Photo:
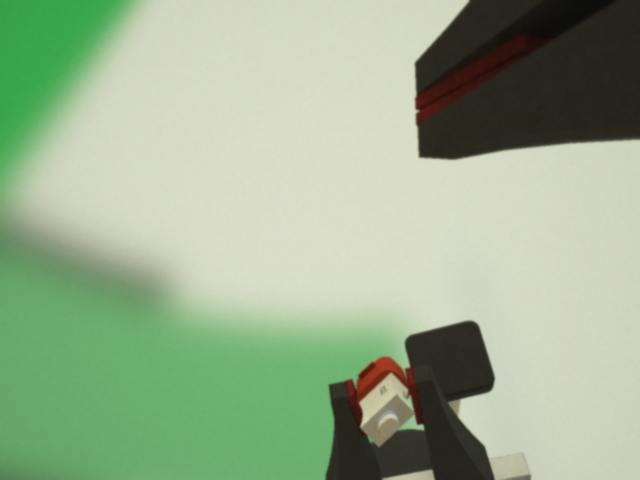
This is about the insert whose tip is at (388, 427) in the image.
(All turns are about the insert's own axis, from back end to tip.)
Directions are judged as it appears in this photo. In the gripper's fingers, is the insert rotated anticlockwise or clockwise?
anticlockwise
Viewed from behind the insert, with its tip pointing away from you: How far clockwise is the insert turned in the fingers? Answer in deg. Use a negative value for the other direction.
+32
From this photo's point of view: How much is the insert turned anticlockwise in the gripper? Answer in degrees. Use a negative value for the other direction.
+32
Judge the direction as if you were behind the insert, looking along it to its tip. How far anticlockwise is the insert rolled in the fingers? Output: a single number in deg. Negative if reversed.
-32
